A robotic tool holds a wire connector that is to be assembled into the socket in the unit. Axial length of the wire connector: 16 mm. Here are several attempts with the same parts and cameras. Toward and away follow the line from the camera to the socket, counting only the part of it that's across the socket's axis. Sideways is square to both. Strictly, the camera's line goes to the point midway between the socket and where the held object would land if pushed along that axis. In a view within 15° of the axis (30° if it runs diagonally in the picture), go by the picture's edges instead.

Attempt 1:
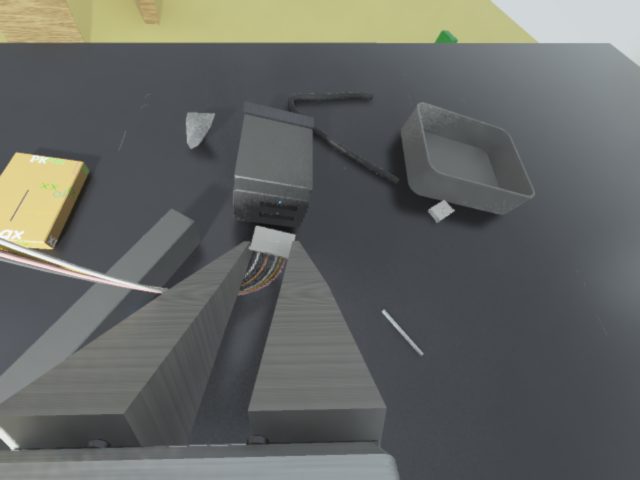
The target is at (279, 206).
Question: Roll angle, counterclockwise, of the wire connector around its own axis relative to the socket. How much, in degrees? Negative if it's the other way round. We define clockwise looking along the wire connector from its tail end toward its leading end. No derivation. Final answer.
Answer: +1.9
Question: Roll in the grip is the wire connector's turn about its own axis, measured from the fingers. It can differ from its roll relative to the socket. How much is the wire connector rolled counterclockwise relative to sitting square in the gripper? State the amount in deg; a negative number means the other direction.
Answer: -12.4
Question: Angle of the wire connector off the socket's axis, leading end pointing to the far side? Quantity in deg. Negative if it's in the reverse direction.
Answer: -16.8
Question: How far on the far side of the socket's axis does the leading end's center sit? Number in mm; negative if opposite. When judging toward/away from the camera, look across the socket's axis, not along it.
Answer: -3.6
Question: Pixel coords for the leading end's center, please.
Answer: (275, 231)

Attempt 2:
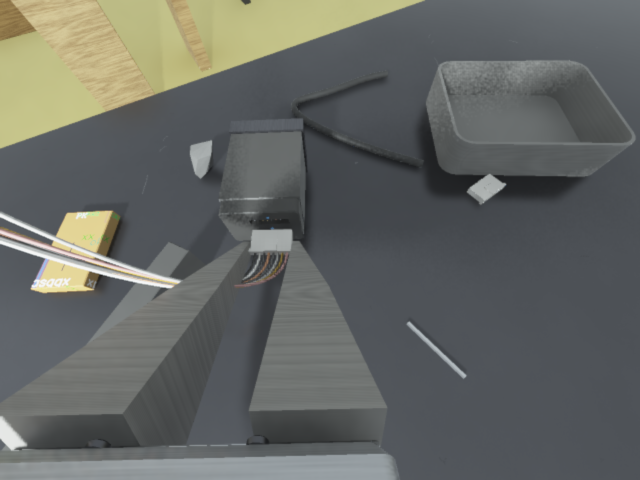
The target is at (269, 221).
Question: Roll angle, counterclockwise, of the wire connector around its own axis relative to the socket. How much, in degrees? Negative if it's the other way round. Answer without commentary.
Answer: -2.1
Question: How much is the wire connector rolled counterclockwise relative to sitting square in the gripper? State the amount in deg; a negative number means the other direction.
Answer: 0.0
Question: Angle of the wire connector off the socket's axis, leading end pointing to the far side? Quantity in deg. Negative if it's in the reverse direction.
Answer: 0.0
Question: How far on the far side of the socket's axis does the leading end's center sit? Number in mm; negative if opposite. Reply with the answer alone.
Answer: +1.7
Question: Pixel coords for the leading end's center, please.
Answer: (272, 231)

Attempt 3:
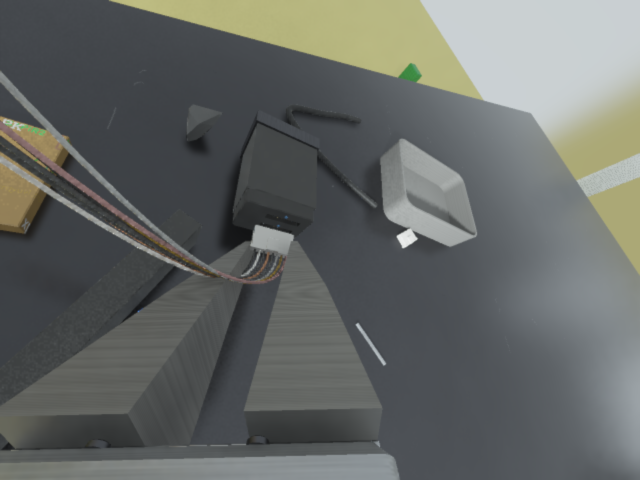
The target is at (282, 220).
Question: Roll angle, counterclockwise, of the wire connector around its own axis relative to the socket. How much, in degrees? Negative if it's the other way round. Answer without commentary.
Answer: +5.7
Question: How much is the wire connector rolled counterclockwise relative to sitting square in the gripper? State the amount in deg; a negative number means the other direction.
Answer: -24.9
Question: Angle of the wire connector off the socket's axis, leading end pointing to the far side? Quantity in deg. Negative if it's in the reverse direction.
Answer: +1.2
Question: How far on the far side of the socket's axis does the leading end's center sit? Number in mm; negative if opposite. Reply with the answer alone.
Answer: -12.7
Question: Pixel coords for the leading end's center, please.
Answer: (274, 231)

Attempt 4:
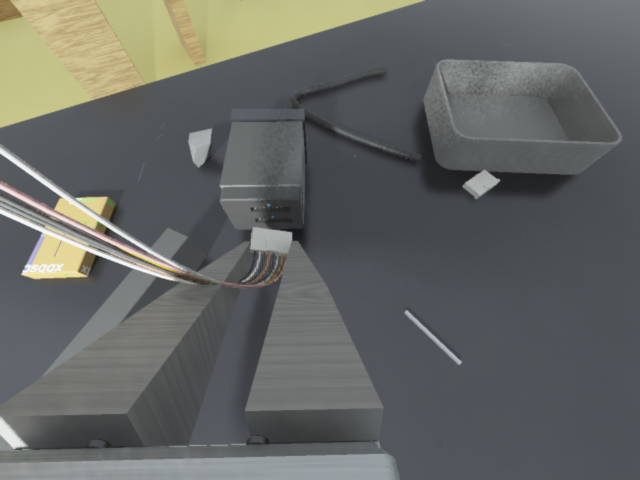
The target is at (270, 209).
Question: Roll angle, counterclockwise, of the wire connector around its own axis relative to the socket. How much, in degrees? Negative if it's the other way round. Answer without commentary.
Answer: -21.5
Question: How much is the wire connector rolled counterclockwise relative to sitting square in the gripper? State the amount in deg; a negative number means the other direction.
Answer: -21.5
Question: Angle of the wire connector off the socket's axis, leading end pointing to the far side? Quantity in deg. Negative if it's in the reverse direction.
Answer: -1.8
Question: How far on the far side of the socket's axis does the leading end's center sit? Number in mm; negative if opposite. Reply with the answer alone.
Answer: +5.1
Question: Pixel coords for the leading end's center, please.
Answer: (272, 231)

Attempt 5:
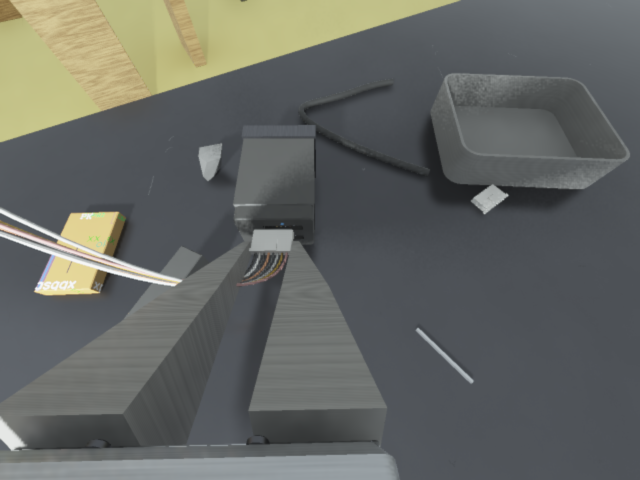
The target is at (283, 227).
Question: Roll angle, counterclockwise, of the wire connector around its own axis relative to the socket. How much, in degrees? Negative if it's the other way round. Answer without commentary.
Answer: +3.8
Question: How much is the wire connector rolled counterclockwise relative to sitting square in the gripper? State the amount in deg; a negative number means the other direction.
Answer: +3.6
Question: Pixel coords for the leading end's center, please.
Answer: (274, 231)

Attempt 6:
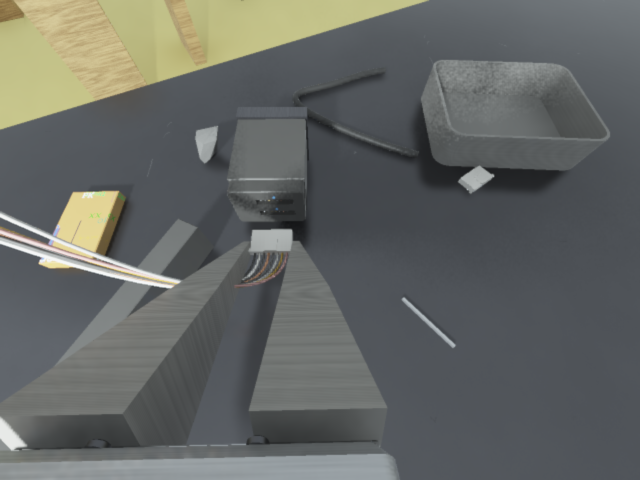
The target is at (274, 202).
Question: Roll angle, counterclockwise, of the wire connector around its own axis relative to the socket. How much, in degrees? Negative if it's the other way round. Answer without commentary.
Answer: 0.0
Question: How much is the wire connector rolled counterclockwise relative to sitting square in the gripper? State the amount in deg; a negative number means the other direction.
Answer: 0.0
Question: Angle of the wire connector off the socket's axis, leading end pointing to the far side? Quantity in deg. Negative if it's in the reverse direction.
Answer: 0.0
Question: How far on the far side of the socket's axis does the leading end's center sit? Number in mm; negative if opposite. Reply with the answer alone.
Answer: 0.0
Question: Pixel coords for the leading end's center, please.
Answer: (272, 231)

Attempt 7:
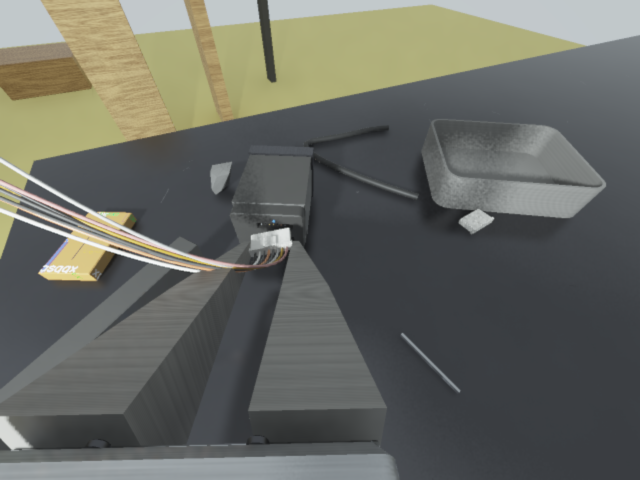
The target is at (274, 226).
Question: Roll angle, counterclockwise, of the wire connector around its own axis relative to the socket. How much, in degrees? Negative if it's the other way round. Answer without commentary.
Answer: +7.3
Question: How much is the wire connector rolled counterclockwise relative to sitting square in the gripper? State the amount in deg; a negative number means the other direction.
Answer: +7.1
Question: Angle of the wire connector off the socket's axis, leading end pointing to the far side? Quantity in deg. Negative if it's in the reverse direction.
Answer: +11.8
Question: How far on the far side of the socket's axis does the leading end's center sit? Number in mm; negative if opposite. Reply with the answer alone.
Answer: -5.9
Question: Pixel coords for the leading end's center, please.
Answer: (271, 234)

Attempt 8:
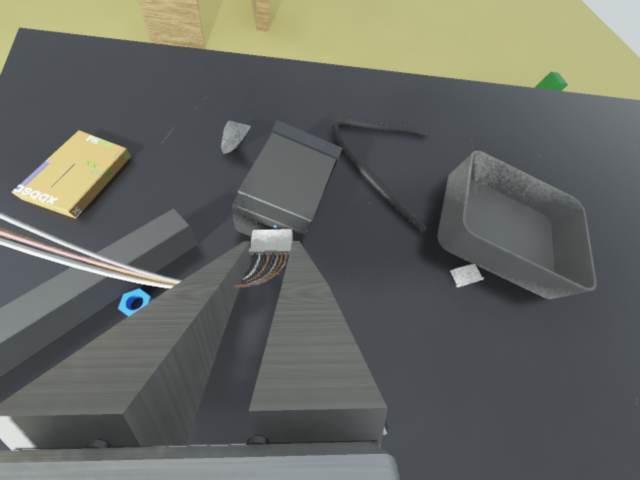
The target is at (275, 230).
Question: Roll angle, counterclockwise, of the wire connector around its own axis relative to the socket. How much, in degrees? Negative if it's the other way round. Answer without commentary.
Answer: +13.7
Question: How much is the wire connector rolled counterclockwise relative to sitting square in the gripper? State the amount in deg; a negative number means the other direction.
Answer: +0.4
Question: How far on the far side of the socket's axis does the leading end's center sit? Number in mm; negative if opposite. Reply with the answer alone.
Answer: -5.6
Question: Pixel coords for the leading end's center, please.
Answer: (272, 231)
